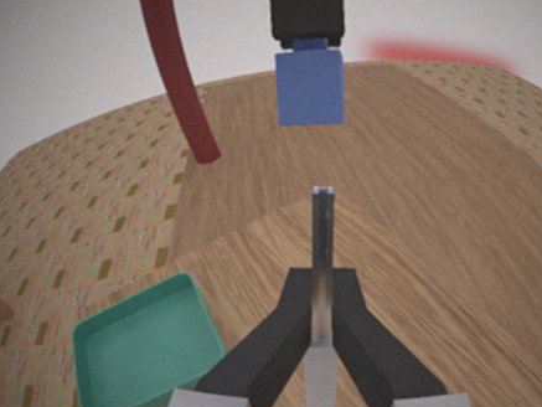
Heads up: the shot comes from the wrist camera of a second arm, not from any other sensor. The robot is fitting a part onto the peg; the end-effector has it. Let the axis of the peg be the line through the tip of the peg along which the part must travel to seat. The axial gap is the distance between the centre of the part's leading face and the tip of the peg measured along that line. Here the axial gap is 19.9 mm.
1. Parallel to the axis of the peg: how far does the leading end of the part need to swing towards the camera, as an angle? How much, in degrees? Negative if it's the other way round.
+1.1
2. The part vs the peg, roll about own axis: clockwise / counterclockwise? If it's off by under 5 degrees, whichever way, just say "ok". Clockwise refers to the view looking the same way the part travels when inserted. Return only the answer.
clockwise
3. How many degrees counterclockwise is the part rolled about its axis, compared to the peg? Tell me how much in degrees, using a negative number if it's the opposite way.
-6.8
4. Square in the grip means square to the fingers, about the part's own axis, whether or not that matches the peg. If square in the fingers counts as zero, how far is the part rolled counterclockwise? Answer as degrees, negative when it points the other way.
-6.8
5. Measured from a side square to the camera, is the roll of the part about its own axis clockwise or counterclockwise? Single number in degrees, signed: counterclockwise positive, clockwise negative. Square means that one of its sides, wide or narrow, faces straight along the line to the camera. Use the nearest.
-8.5
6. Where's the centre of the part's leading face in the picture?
(314, 122)
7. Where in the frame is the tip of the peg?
(323, 188)
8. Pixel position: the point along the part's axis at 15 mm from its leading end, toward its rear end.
(311, 70)
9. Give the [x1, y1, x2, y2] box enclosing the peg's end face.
[314, 185, 332, 190]
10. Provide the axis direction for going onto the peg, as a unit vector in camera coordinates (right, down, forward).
[0.00, 0.91, 0.41]
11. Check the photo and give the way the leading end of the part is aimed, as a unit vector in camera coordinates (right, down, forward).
[0.04, 0.91, 0.42]
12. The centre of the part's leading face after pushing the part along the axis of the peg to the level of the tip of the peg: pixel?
(314, 190)
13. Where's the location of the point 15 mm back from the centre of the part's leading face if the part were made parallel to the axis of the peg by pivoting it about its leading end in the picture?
(314, 70)
